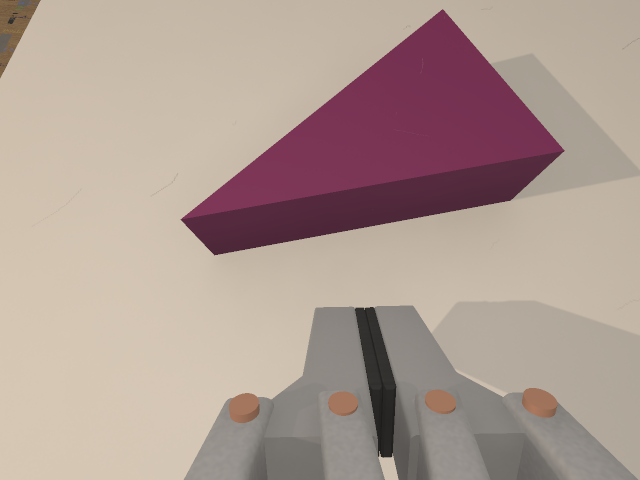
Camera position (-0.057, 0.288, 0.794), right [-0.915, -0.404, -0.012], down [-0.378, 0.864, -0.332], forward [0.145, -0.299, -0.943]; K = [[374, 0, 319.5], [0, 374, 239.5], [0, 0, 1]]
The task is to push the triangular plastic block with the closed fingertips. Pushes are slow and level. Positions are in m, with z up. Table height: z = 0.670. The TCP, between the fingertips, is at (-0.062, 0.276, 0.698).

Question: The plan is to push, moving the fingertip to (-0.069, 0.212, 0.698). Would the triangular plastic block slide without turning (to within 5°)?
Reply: No

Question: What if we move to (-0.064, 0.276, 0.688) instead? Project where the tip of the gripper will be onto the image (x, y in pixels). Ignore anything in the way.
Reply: (366, 341)

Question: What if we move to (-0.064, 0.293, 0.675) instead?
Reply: (339, 398)

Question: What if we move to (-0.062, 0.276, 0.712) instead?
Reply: (370, 329)

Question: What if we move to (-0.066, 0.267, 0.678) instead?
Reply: (380, 317)
